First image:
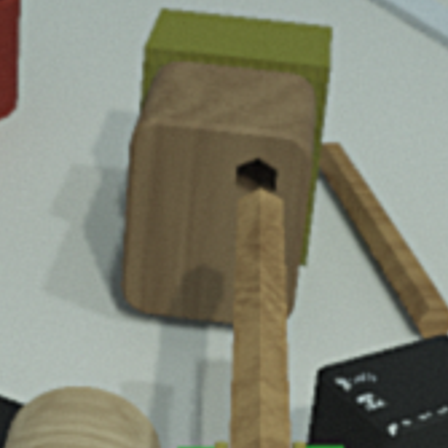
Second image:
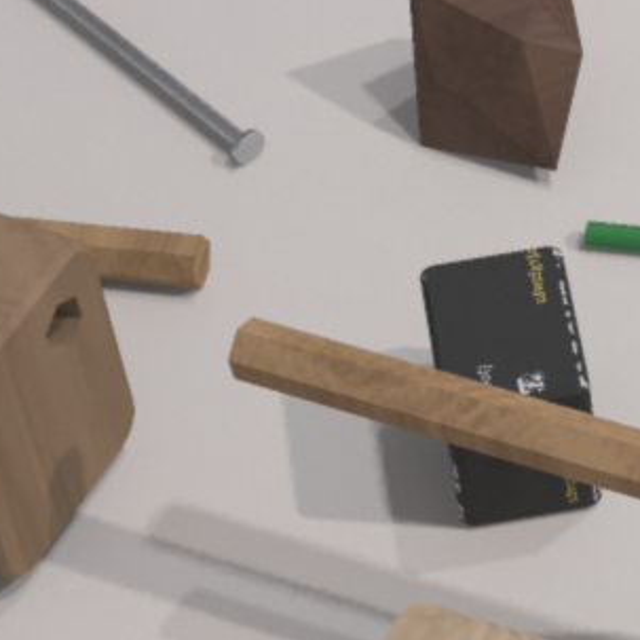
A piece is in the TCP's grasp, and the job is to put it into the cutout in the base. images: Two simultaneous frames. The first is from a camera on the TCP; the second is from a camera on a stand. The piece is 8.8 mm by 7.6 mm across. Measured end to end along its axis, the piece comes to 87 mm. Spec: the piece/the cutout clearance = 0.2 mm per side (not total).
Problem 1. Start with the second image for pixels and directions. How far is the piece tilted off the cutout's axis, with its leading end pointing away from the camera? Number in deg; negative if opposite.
-2
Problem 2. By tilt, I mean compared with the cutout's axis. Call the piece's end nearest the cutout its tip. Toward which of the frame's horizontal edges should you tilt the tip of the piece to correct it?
Toward the top edge
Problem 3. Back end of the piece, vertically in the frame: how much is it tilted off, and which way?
3°, up
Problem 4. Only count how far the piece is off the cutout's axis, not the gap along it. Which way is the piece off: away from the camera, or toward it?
toward
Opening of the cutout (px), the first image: x=256, y=179
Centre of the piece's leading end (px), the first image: x=260, y=211
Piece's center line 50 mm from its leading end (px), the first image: x=260, y=368
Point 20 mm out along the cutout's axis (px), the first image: x=249, y=224
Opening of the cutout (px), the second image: x=64, y=326
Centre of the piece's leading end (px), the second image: x=243, y=347
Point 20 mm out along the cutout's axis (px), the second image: x=186, y=370
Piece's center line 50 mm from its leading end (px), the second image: x=583, y=447
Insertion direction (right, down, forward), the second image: [-0.89, -0.30, 0.34]
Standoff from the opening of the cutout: 29.3 mm
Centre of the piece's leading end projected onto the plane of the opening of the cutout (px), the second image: x=60, y=283
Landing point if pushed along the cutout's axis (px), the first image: x=269, y=146
